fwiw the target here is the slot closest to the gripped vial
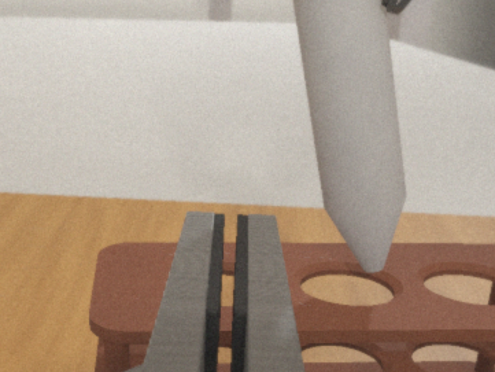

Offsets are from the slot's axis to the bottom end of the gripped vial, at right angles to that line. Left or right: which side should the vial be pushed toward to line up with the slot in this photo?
left
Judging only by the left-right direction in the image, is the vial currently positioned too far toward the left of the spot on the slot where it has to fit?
No
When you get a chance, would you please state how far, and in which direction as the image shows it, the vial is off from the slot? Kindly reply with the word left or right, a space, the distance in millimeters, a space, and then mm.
right 5.3 mm
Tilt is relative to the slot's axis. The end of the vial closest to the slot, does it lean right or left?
It leans right.
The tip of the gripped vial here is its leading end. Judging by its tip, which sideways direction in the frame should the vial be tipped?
Left
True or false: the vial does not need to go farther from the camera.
True
